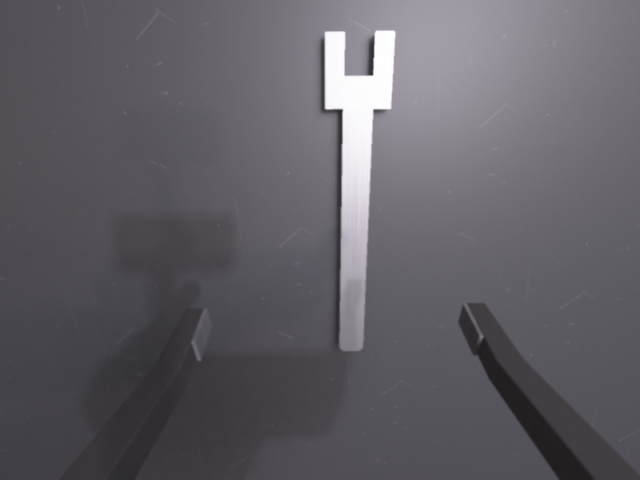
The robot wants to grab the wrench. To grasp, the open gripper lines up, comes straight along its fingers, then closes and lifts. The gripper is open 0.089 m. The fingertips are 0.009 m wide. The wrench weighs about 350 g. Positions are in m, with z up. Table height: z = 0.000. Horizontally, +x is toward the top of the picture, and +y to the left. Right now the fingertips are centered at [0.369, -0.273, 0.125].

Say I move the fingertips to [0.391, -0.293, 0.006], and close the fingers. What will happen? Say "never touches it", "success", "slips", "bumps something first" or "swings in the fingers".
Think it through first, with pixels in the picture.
Open fingertips: [289, 194] and [424, 191]
Their height above the table: 0.006 m
Way in: clear.
The fingers overlap it by 0.005 m from their tips.
Width at the pads: 0.017 m
Once gripped, the pads press on it head-on.
Weight: about 350 g
Center of mass: [354, 198]
The pads can hold that.
Answer: success

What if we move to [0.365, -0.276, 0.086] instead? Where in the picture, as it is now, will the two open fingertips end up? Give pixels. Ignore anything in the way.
[241, 280] and [432, 276]

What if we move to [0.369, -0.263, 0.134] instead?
[170, 331] and [438, 326]

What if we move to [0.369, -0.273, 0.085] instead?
[235, 272] and [426, 268]

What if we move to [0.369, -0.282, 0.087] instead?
[252, 274] and [446, 270]

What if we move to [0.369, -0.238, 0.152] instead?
[56, 369] and [373, 363]

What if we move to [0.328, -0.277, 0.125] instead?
[230, 408] and [457, 404]

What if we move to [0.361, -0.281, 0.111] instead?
[240, 314] and [462, 310]
